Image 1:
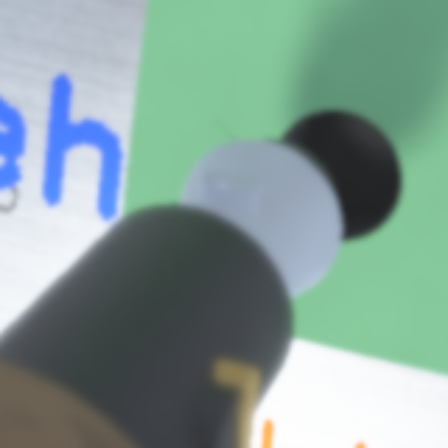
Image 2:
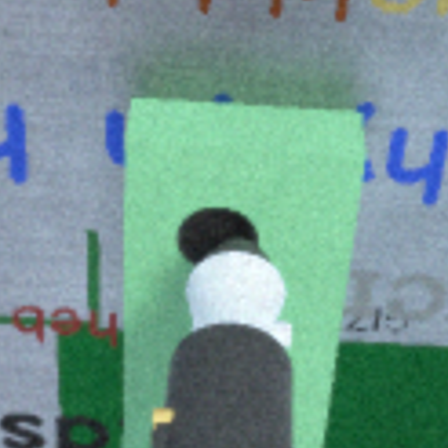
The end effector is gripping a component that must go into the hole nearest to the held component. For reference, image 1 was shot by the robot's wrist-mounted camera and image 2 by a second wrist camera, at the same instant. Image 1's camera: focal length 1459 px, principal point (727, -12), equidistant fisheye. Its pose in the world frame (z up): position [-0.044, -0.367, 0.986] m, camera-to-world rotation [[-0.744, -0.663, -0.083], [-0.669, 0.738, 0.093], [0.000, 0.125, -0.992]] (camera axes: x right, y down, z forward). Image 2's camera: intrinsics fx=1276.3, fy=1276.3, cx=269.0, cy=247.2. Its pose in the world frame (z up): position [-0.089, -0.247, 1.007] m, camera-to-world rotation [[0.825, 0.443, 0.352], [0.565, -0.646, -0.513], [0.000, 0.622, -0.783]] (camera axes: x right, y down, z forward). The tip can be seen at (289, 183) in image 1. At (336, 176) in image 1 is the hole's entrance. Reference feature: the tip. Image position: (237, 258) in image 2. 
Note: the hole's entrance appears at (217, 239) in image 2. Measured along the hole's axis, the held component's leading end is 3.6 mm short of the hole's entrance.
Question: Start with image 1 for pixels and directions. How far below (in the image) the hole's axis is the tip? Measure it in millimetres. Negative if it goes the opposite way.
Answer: 0
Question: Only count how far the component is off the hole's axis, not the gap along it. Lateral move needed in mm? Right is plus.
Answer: 3 mm
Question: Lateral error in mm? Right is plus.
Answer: -3 mm
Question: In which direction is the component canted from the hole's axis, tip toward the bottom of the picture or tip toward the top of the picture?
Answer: up
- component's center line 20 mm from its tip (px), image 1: (194, 300)
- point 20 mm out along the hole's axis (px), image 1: (251, 259)
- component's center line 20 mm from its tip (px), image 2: (231, 364)
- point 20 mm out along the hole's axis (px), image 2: (211, 354)
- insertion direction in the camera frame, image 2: [0.00, -0.62, 0.78]
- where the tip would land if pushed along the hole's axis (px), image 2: (238, 239)
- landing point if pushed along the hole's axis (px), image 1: (303, 171)
